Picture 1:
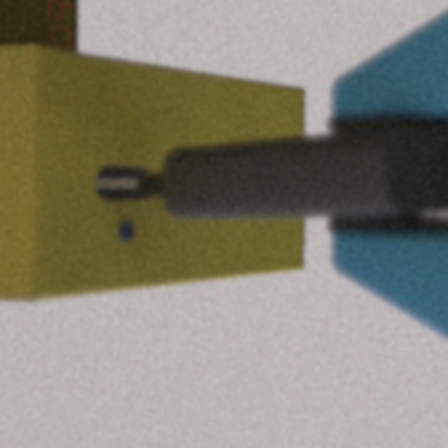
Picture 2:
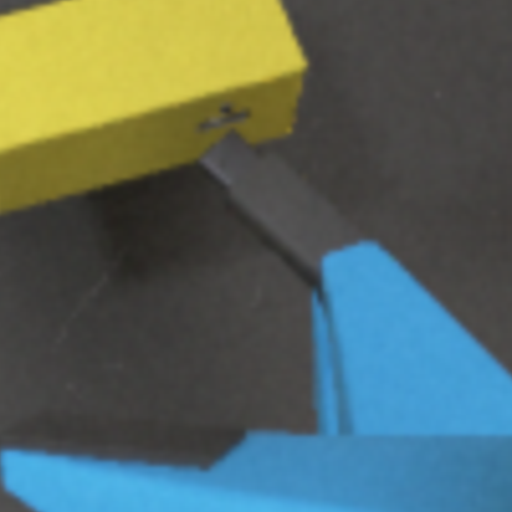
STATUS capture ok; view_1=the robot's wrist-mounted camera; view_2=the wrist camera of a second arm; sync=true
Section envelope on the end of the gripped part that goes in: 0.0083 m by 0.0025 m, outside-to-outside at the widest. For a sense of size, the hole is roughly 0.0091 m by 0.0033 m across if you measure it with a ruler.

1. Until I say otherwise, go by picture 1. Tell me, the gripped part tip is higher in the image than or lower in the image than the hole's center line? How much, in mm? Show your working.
Tip at (174, 185), hole at (125, 183)
Gap along the axis ≈ 3.7 mm
Pushed straight in, it lands at (141, 185)
Its miss has a component of 1.7 px toward the bottom of the picture
Scale that way ≈ 10.57 px/mm
Offset = 1.7 / 10.57 = 0.2 mm
=> 0.2 mm lower

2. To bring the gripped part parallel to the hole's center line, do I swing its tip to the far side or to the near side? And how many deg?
27 deg to the near side

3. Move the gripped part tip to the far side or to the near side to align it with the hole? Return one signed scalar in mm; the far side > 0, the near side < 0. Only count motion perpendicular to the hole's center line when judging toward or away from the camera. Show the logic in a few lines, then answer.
Picture 1: tip at (174, 185), hole at (125, 183)
Picture 2: tip at (215, 145), hole at (223, 121)
Let g be the gap along the axis, d the offset away from picture 1's camera, and s the offset downward in picture 1
s ≈ 0.2 mm
In picture 1 it looks 4.5 mm out along the axis: 0.82 g + 0.58 d = 4.5
In picture 2 it looks -2.5 mm across the axis (right is positive): -0.98 d + 0.22 s = -2.5
Solving: g = 3.7 mm, d = 2.6 mm
=> -2.6

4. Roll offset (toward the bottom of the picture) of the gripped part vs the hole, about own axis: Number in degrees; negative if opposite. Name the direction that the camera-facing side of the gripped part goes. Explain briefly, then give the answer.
Across its tip, its midline runs from (174, 171) to (175, 198)
Matched to the hole, that would run from (174, 171) to (174, 198)
So it's rolled about 1° toward the bottom of the picture
=> 1

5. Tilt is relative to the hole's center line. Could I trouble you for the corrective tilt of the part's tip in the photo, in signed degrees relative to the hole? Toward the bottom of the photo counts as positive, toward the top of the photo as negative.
-2°

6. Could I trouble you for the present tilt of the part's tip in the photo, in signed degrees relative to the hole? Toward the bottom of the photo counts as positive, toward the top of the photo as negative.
+2°
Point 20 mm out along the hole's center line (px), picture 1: (316, 183)
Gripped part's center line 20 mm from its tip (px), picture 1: (297, 178)
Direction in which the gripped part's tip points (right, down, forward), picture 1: [-0.66, 0.05, 0.75]
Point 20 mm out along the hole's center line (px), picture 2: (266, 235)
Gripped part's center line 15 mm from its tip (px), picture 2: (286, 211)
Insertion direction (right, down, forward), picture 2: [-0.29, -0.83, 0.48]
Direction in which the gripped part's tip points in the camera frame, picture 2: [-0.69, -0.64, 0.34]
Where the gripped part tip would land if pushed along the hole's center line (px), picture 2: (207, 125)

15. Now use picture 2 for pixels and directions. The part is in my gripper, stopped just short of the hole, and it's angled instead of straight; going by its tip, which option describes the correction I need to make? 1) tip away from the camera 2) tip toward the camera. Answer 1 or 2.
1
